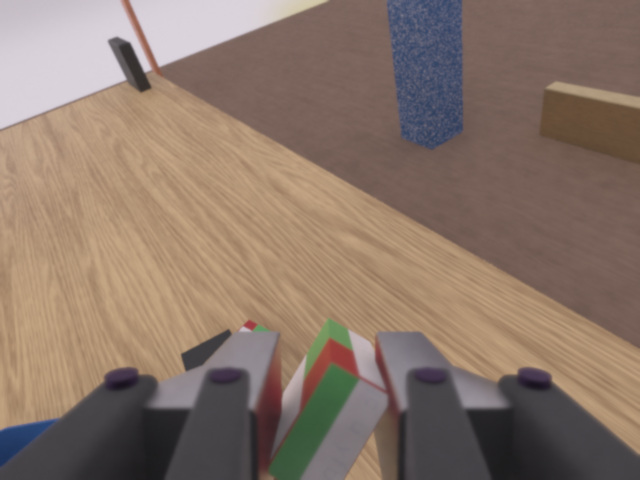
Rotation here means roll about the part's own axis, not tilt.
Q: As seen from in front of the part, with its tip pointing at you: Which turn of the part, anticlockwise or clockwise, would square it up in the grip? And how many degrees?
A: clockwise, 31°
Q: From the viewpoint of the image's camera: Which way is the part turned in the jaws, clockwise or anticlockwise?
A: clockwise
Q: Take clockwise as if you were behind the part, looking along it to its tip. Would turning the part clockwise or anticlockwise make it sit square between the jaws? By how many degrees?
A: anticlockwise, 31°
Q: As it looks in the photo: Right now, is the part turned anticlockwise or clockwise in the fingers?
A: clockwise
